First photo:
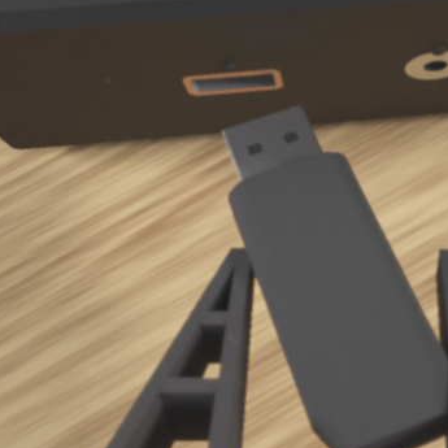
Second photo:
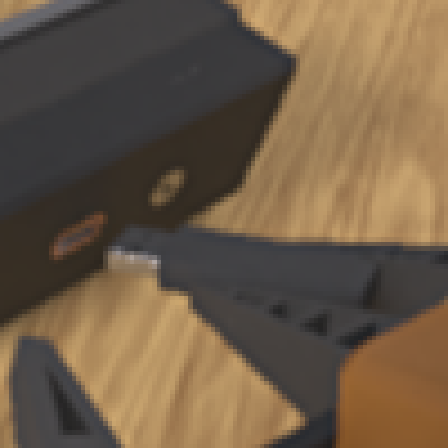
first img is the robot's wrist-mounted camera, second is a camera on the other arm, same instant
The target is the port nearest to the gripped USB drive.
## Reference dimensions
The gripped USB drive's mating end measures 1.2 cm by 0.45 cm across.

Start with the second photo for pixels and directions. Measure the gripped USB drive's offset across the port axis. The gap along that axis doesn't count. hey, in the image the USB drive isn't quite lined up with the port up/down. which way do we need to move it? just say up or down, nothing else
down

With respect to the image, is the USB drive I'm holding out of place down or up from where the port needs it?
up

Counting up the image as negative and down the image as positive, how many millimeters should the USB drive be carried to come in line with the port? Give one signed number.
+3.7 mm

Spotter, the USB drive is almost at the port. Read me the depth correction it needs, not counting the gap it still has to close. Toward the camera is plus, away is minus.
+2.2 mm

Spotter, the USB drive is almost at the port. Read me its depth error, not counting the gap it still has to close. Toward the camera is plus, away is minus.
-2.2 mm

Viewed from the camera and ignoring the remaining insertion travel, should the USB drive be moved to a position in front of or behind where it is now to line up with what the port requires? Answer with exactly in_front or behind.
in_front

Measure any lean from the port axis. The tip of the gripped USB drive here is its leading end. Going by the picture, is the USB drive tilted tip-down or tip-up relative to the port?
tip-down

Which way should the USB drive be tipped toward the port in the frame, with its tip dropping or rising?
rising

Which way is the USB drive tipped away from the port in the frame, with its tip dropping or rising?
dropping
